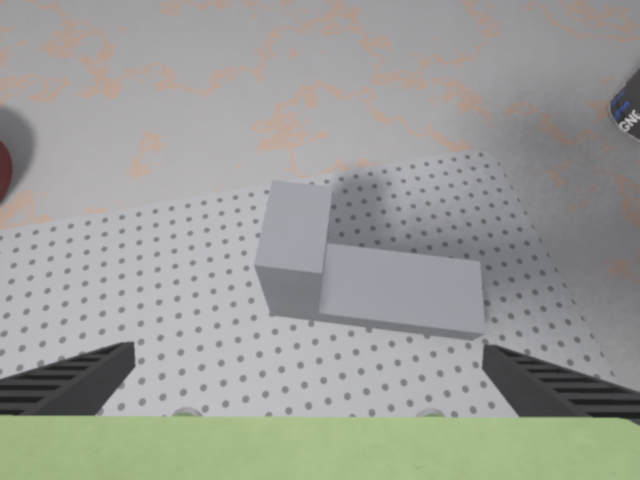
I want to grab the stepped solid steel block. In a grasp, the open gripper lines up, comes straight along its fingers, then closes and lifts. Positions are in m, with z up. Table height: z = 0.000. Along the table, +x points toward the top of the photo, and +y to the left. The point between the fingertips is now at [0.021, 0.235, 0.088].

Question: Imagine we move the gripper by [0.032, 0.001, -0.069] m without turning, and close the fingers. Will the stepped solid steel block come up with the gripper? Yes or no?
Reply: No

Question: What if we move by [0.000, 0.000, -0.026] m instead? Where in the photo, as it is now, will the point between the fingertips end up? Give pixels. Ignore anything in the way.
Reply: [310, 368]

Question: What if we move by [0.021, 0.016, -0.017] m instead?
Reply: [265, 300]

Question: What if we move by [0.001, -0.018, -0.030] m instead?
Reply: [361, 369]

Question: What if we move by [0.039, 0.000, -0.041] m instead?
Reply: [311, 275]

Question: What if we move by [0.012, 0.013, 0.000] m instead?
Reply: [264, 312]

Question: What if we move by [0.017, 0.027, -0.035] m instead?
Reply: [238, 326]

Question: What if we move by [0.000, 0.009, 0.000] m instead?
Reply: [279, 355]
